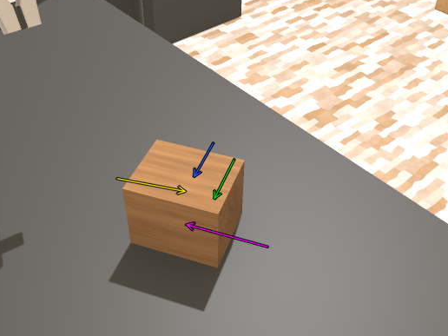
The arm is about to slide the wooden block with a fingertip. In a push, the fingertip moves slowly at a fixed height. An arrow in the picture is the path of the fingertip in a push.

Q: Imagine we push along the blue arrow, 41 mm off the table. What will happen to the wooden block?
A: It slides along with almost no turn.
